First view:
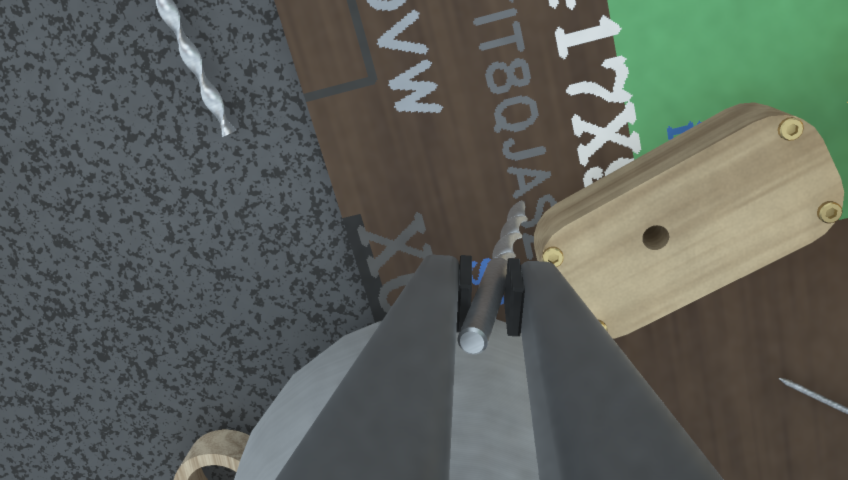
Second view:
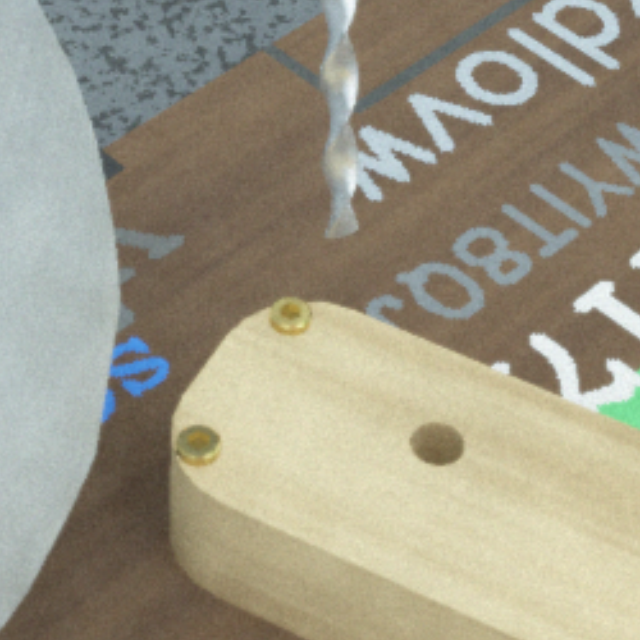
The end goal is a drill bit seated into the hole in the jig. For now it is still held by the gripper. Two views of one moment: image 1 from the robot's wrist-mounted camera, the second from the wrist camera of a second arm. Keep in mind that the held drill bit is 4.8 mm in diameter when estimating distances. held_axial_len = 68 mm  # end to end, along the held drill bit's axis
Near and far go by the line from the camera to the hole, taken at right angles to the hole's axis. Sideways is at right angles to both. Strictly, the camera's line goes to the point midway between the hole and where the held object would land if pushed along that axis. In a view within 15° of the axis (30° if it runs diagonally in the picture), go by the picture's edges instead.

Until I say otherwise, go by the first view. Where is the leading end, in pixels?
(520, 209)
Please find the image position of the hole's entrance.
(655, 237)
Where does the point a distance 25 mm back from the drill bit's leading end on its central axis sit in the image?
(507, 245)
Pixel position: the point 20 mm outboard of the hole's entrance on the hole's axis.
(678, 268)
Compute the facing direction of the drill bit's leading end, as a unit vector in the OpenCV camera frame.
[0.23, -0.34, 0.91]
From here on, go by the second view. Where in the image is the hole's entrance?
(437, 443)
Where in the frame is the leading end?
(340, 231)
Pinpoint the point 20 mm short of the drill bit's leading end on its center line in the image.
(338, 94)
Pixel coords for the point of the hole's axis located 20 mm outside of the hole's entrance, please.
(462, 328)
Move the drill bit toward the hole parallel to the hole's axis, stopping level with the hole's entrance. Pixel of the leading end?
(339, 240)
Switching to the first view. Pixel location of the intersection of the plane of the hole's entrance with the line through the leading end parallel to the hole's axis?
(520, 207)
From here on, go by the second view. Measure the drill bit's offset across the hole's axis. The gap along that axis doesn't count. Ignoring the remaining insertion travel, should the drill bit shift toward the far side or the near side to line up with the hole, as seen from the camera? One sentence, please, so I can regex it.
It should shift toward the near side.
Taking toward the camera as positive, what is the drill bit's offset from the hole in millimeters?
-30.5 mm
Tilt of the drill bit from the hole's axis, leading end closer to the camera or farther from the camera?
closer
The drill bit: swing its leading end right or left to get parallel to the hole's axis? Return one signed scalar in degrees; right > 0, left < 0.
-7
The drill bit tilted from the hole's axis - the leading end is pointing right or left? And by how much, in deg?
7° right
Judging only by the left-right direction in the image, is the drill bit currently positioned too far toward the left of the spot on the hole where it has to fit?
Yes
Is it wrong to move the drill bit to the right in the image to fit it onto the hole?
No
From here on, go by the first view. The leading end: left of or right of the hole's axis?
left
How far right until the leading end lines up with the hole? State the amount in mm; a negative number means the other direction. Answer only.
26.1
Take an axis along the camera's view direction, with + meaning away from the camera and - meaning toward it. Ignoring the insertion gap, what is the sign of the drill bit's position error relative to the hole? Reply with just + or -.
-
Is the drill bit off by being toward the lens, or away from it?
Toward the lens, 22.3 mm.
